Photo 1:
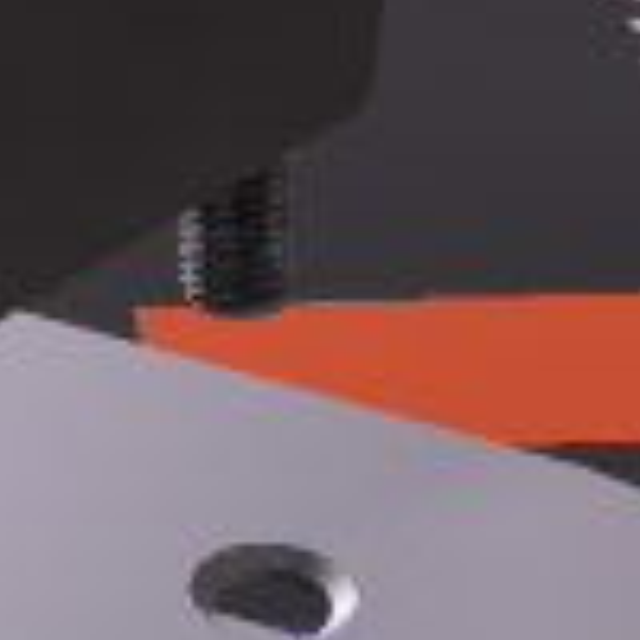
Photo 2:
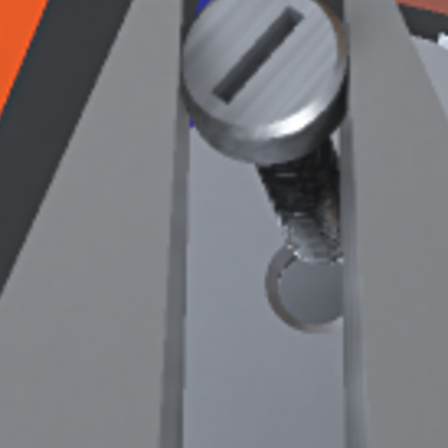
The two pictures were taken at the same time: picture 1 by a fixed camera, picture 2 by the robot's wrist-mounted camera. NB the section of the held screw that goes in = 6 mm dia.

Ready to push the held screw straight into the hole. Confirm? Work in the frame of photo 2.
Not yet. Tilt the held screw's upper end 10° right, pivoting on its bottom. Shift the held screw 3.8 mm farther from the camera. Then slide it straight in.
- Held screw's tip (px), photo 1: (238, 296)
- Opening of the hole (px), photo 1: (272, 592)
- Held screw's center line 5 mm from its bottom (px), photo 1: (237, 213)
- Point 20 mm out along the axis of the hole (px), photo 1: (301, 297)
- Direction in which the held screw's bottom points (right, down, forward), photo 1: [0.03, 0.85, 0.53]
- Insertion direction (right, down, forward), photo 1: [-0.04, 0.76, 0.65]
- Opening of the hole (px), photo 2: (316, 283)
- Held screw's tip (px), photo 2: (322, 230)
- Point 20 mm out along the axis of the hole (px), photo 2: (322, 189)
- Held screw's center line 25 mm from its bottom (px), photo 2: (269, 85)
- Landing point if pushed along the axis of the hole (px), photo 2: (315, 324)
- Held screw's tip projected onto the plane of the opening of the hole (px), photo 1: (210, 603)
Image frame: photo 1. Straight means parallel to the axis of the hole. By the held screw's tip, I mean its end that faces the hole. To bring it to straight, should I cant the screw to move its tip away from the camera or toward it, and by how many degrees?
Tip away from the camera, 8°
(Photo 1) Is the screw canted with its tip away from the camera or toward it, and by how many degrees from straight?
Tip toward the camera, 8°
